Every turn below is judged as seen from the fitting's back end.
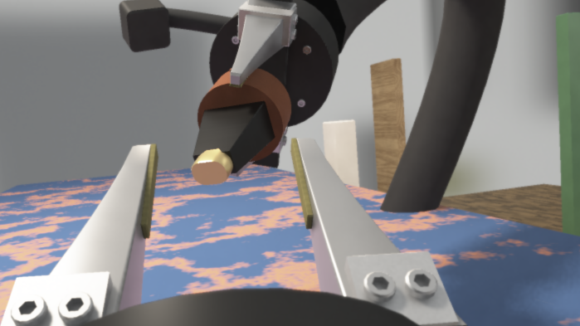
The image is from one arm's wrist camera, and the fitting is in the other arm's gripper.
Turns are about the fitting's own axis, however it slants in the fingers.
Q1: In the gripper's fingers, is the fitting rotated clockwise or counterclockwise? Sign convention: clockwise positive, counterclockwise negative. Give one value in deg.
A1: 19
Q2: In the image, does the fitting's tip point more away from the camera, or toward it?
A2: Toward
